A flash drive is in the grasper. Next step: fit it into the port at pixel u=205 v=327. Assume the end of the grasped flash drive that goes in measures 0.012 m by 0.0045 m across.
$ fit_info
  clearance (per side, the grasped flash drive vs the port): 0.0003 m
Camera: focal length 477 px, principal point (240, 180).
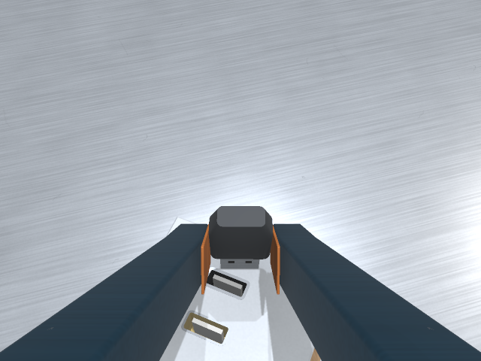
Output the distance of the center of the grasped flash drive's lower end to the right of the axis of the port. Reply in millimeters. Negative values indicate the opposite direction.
11.9
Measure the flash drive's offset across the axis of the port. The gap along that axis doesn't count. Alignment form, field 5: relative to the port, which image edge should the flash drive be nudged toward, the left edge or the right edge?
Left edge
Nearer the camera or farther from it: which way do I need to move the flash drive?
Nearer the camera.
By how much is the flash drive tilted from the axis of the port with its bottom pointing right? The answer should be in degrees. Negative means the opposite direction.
-1
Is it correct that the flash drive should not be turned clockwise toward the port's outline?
No
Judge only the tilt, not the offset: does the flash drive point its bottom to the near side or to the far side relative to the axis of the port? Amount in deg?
Far side, 1°
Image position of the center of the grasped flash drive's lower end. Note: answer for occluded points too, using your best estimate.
(239, 262)
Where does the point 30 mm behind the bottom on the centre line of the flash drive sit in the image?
(241, 217)
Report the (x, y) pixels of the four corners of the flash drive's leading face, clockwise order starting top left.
(220, 255), (258, 256), (258, 269), (220, 269)
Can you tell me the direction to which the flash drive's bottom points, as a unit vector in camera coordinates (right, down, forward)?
[-0.02, 0.54, 0.84]
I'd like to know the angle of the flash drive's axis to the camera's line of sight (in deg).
23°
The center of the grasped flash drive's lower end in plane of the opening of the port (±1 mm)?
Yes
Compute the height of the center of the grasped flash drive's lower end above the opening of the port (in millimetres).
0.3 mm
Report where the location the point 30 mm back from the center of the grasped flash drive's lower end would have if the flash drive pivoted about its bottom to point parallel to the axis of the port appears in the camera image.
(239, 216)
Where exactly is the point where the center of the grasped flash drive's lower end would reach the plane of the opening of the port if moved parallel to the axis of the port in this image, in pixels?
(239, 262)
